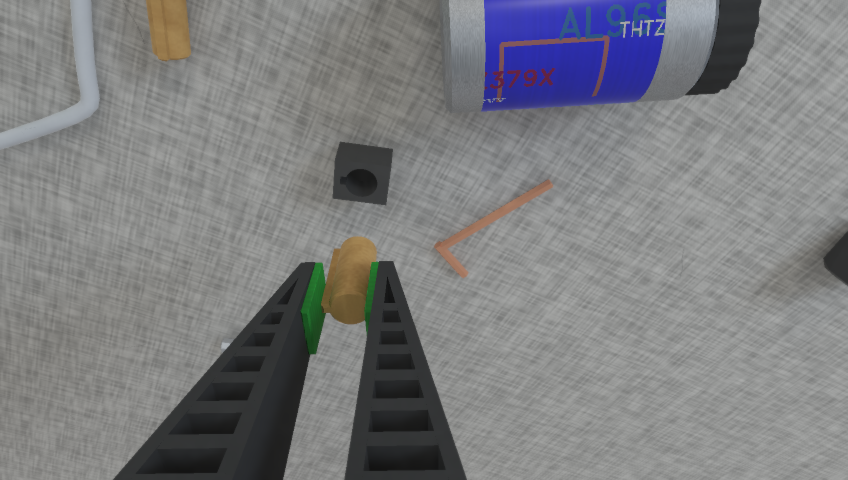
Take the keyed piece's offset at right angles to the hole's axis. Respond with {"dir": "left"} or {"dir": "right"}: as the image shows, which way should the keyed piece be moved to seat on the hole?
{"dir": "left"}
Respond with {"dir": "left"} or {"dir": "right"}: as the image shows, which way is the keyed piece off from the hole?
{"dir": "right"}
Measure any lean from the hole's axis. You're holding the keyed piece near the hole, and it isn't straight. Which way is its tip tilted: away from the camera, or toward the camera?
away
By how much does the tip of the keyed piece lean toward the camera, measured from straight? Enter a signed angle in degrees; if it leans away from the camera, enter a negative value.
-6°
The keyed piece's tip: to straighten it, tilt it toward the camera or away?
Toward, by 6°.
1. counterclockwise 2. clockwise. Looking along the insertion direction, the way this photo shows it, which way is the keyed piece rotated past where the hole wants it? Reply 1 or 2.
1
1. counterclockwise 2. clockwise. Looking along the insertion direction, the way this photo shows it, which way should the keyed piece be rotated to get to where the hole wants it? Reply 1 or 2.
2
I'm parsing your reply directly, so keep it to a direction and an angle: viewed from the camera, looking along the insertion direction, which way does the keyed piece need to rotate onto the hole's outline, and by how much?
clockwise 10°
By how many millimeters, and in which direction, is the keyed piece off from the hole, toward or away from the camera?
4.3 mm away from the camera
